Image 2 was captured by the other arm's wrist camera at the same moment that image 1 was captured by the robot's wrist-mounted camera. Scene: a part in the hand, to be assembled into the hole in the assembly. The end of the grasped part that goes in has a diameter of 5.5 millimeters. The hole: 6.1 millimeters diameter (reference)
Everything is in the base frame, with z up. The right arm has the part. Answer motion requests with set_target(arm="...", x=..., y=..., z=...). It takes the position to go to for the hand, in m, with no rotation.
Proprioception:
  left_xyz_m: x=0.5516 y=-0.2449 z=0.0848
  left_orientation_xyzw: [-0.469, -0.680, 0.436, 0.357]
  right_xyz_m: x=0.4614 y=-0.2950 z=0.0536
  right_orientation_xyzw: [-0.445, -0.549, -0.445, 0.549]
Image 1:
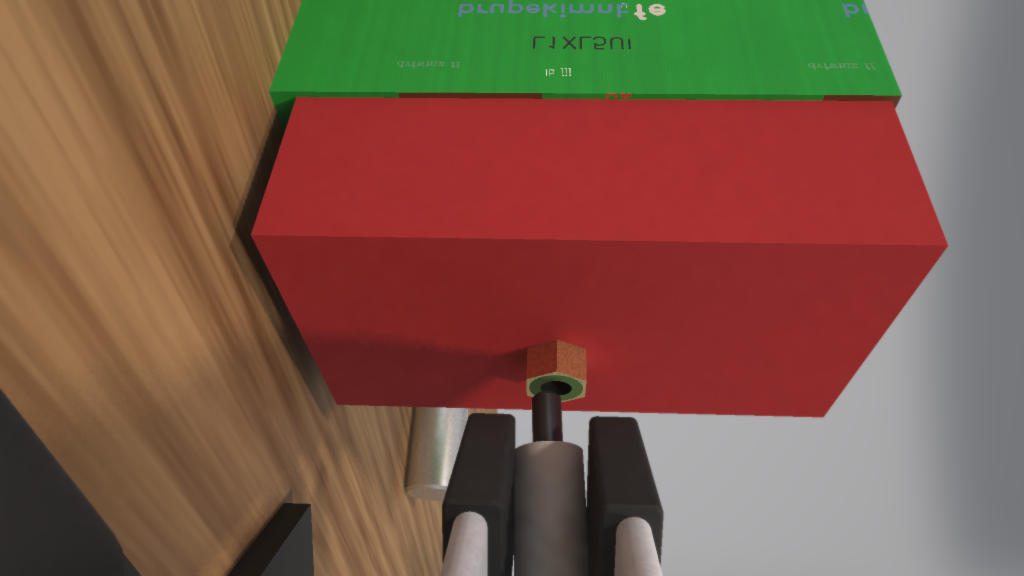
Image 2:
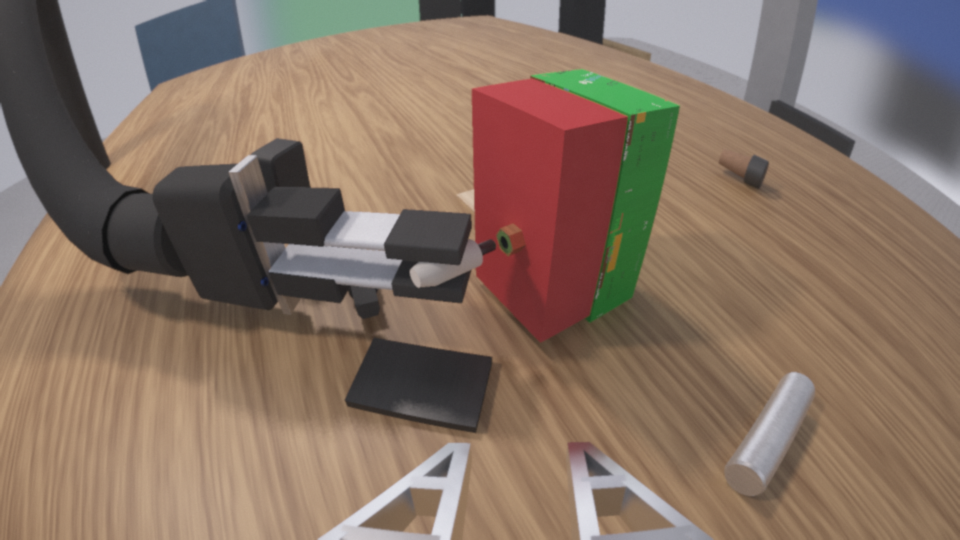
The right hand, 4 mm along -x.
set_target(arm="right", x=0.4574, y=-0.2950, z=0.0536)
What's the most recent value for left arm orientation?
[-0.469, -0.680, 0.436, 0.357]
